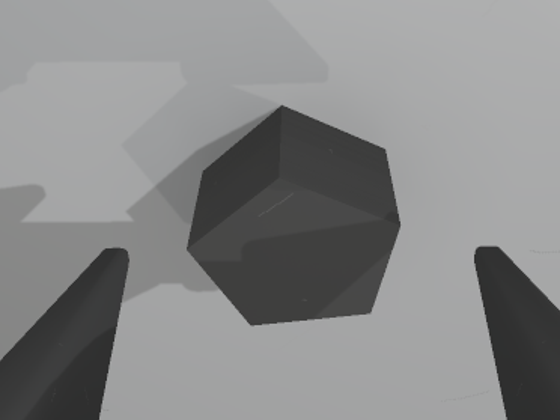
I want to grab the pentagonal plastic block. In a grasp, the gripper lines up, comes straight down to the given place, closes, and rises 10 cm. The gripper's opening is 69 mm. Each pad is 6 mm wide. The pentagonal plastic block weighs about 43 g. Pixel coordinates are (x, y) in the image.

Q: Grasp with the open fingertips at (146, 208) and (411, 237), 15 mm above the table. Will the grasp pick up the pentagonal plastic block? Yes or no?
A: Yes
